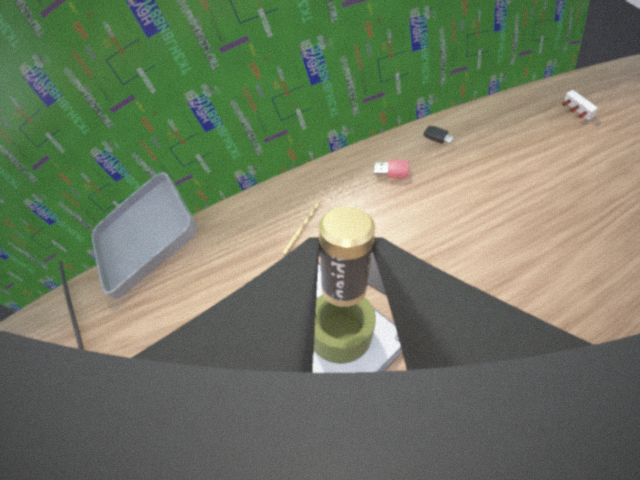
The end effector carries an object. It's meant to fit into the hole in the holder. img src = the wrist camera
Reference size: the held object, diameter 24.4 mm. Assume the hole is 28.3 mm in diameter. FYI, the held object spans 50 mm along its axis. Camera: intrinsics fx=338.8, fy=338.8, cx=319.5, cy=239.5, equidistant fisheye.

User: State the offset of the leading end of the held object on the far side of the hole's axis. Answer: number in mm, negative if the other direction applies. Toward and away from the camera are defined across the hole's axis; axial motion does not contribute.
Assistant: -1.0
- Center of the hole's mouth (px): (341, 316)
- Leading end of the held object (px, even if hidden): (343, 289)
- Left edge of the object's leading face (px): (324, 288)
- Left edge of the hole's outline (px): (318, 315)
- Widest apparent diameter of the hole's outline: 46 px
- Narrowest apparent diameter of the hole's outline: 39 px
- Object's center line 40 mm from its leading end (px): (346, 237)
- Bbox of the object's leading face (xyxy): [324, 274, 362, 305]
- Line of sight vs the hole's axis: 30°
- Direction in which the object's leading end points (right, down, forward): [0.02, 0.68, 0.73]
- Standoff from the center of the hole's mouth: 31.1 mm
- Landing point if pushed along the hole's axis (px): (341, 318)
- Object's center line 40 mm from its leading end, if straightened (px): (346, 238)
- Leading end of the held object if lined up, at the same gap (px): (343, 287)
